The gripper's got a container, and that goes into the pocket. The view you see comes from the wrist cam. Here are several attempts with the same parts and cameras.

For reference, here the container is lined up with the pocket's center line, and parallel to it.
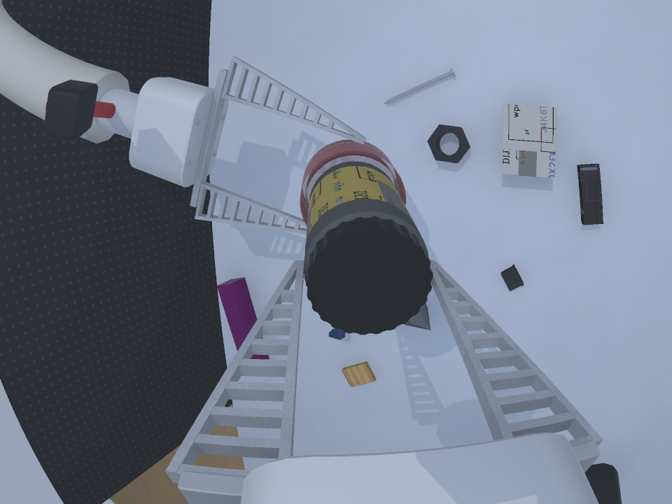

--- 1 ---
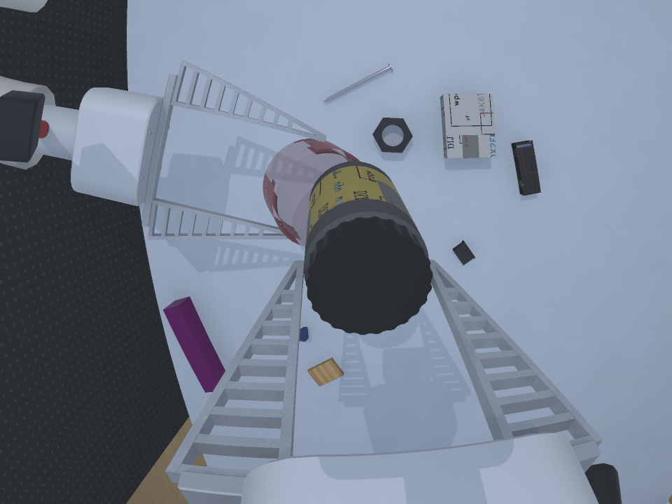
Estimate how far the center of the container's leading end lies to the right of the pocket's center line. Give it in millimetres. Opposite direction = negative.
18.2
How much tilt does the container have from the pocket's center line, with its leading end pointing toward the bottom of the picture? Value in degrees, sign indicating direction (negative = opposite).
0
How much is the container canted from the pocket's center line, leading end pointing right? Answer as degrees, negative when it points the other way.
18
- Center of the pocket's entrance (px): (324, 200)
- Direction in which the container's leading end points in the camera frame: [-0.03, -0.47, 0.88]

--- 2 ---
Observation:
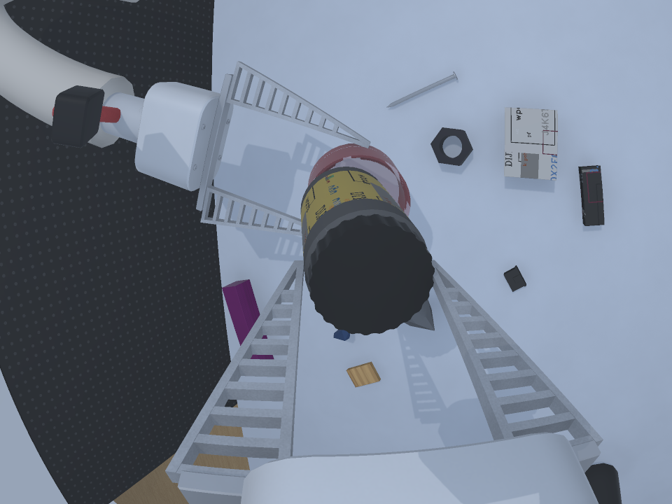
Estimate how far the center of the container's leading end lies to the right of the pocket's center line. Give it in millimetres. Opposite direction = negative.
-10.2
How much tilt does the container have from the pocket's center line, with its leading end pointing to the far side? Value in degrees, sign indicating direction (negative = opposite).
2
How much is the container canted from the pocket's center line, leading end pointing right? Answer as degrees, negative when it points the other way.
-5
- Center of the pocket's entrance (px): (358, 206)
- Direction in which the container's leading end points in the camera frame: [-0.10, -0.43, 0.90]

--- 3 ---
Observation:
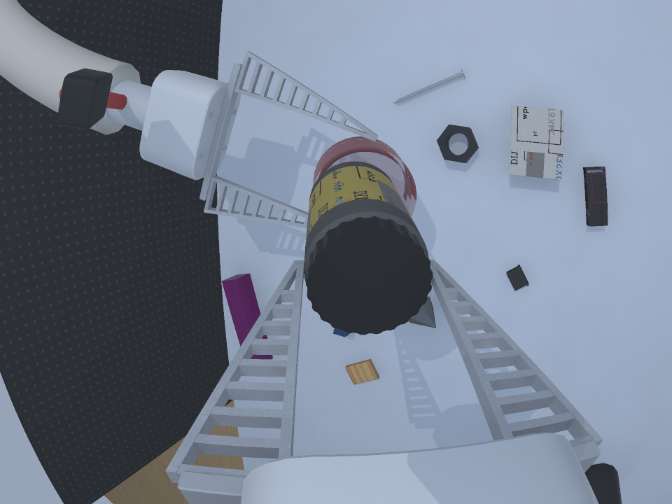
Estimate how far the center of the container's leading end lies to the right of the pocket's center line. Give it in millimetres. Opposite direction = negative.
-8.5
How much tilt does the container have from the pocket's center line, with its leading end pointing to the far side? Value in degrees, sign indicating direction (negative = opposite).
0
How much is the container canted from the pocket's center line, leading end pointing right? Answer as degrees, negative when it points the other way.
0
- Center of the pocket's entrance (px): (364, 199)
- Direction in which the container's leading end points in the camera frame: [-0.03, -0.47, 0.88]

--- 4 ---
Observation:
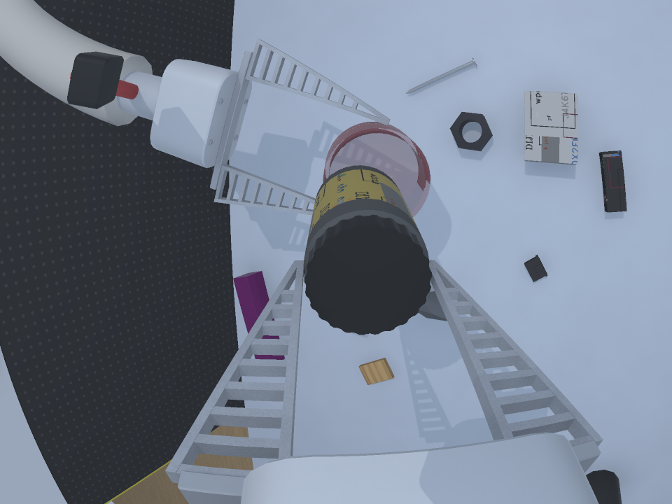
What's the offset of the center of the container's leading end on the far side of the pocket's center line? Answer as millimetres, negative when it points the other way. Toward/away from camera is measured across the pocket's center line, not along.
15.2
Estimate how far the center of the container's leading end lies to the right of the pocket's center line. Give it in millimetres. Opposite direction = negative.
-16.8
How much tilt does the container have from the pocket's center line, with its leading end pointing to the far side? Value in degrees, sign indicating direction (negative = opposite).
0
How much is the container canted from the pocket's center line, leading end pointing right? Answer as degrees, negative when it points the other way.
0
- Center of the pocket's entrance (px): (377, 182)
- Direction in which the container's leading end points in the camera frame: [0.01, -0.44, 0.90]

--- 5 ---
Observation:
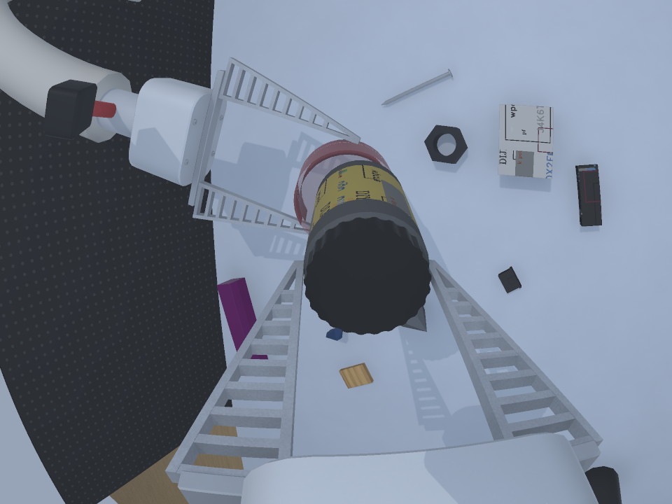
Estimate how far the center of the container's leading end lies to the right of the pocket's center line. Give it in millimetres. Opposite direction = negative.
9.3
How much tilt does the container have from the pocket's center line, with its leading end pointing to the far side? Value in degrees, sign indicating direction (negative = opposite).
-1
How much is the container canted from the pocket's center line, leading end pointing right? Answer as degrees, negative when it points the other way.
2
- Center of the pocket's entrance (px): (347, 202)
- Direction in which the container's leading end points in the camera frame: [0.02, -0.48, 0.87]

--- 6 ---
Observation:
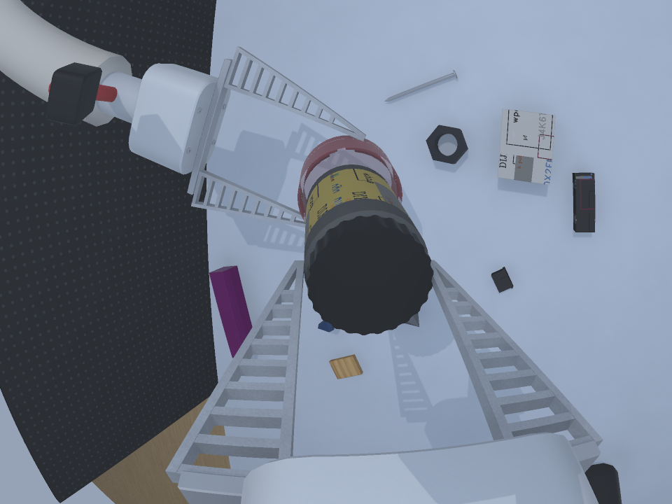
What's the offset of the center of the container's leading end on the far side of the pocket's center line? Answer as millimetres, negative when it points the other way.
4.0
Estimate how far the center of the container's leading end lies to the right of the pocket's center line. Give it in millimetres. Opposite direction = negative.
-0.9
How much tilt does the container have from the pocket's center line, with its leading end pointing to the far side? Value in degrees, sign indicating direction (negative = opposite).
3
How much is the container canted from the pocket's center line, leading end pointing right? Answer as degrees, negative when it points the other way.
-2
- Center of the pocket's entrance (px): (350, 198)
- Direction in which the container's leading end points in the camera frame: [-0.06, -0.45, 0.89]

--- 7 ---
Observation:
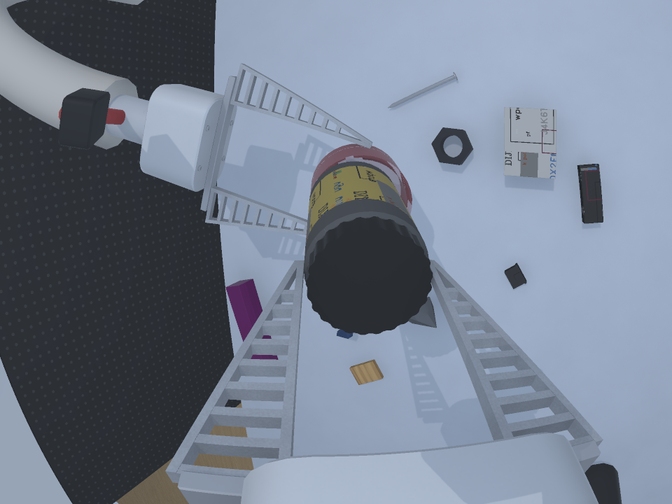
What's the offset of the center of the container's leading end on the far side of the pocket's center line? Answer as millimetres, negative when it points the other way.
-6.2
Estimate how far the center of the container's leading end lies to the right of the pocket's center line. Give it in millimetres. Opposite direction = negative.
-5.2
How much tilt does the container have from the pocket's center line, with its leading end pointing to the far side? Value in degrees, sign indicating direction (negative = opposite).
0
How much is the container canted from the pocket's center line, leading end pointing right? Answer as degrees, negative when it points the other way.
0
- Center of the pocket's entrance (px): (361, 205)
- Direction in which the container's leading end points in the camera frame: [-0.03, -0.47, 0.88]
